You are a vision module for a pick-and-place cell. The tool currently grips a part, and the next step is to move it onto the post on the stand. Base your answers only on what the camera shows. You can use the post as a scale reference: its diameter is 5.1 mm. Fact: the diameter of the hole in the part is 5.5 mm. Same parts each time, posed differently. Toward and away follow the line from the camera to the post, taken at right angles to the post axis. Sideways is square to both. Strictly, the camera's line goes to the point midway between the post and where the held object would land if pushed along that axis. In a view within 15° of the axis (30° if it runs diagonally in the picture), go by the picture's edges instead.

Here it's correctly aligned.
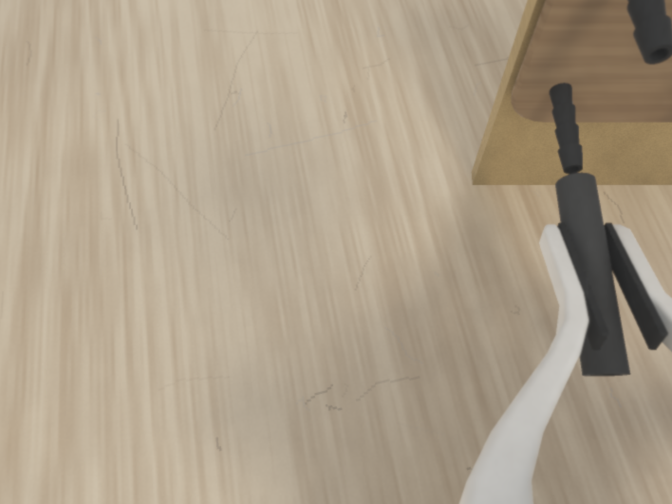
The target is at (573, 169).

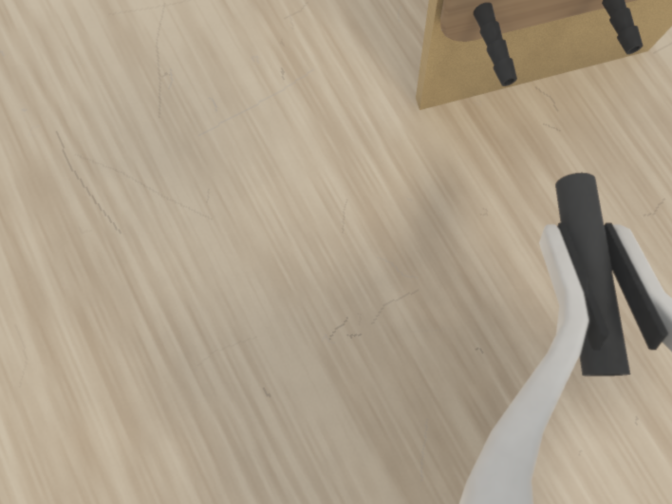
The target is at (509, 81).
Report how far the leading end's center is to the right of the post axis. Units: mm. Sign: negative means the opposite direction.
+5.7
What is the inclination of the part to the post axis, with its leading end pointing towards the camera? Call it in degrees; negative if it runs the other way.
-16
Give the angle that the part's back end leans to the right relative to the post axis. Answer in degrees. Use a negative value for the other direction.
-10
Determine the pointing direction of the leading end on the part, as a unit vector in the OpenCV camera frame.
[0.00, -0.94, 0.35]

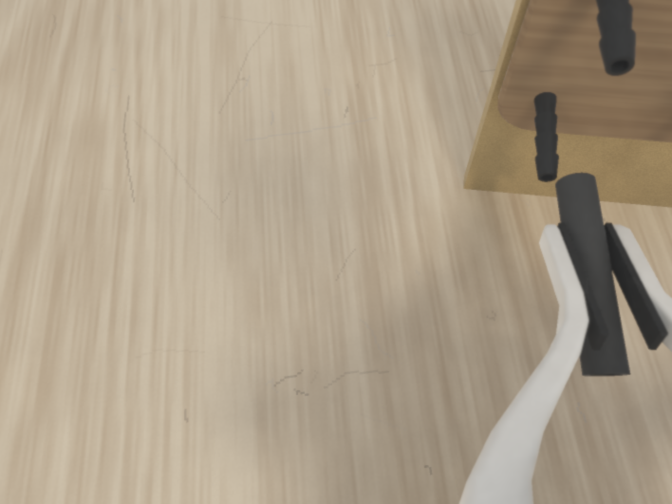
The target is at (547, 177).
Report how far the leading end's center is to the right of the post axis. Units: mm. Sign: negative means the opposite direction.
+5.6
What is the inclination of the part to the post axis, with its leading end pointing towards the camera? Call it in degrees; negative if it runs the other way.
+2
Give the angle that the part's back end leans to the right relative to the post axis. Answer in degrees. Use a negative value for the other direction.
+5
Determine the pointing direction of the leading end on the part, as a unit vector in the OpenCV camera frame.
[0.00, -0.94, 0.35]

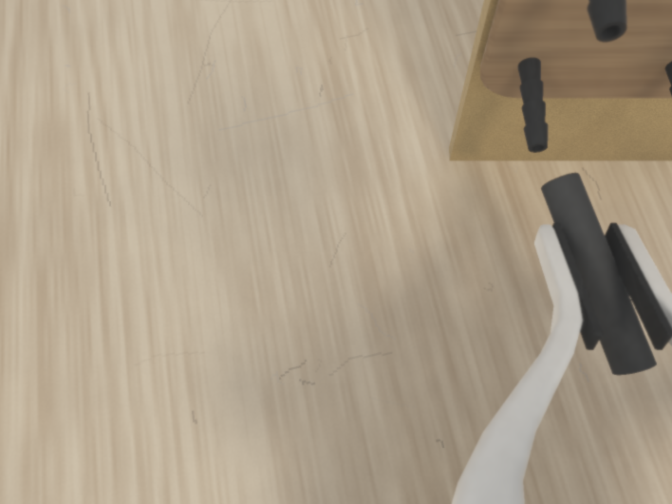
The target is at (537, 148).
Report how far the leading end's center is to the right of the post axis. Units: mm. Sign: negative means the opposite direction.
+3.6
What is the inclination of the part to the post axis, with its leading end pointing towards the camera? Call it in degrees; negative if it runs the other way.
+11
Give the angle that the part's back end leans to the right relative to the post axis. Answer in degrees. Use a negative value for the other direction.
+14
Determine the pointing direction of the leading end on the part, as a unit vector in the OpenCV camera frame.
[-0.29, -0.94, 0.19]

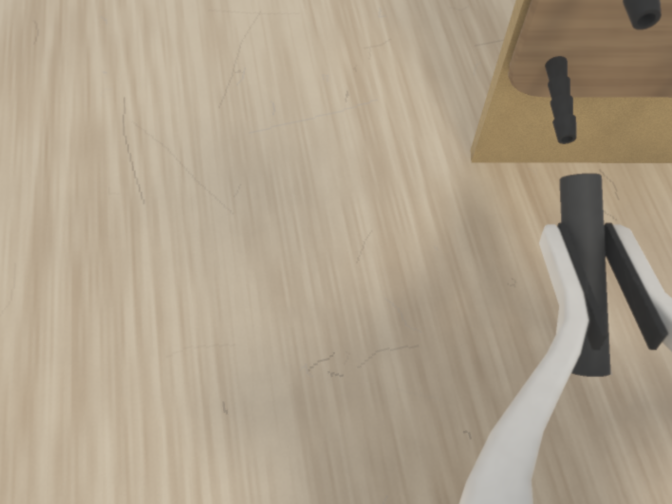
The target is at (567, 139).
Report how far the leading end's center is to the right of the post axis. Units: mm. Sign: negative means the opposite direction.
+1.5
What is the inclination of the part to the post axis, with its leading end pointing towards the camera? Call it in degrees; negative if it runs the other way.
+17
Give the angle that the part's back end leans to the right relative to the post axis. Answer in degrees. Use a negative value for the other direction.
-5
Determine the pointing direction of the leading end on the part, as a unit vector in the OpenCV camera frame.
[-0.03, -1.00, 0.04]

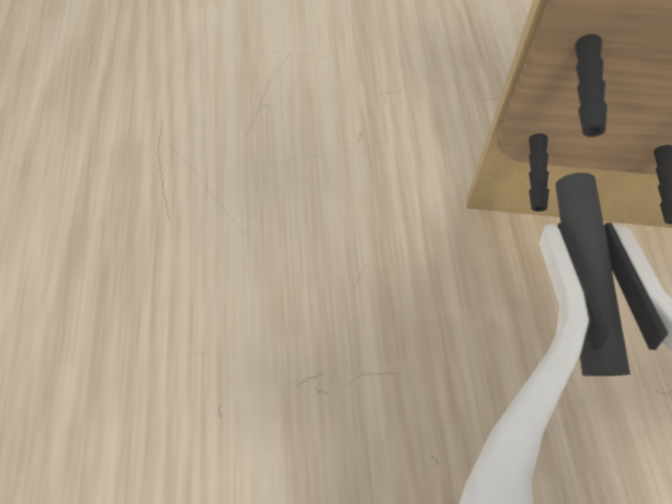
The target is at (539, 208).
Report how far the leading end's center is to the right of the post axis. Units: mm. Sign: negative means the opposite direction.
+8.0
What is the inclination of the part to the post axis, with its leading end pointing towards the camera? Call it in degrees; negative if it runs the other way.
+3
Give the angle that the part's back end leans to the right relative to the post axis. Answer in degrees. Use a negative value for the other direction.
+5
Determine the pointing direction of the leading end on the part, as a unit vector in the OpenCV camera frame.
[0.00, -0.94, 0.35]

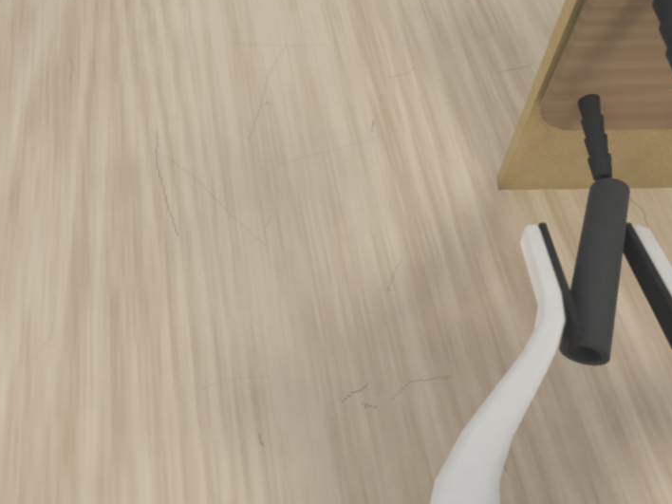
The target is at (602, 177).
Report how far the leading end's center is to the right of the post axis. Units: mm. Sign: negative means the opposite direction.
+0.8
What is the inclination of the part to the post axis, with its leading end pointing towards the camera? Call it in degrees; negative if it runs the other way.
-23
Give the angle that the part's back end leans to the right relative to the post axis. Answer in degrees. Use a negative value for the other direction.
-12
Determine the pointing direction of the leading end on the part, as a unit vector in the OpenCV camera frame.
[0.37, -0.76, 0.54]

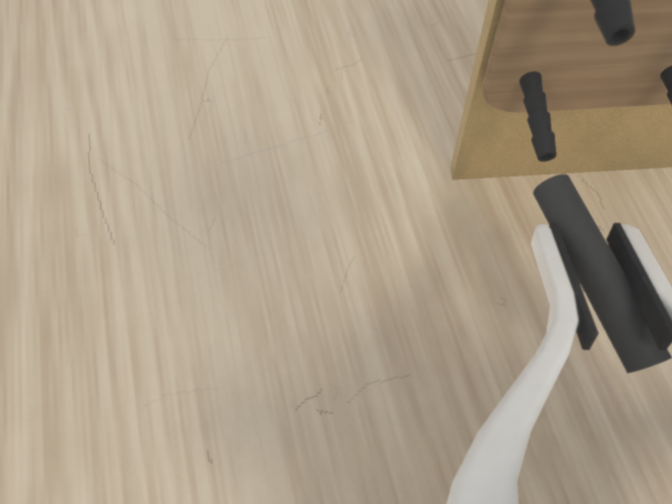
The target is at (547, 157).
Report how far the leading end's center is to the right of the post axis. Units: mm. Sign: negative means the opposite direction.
-0.5
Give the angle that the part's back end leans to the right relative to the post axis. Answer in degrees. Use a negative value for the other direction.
+15
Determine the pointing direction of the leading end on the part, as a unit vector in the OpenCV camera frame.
[-0.33, -0.88, 0.35]
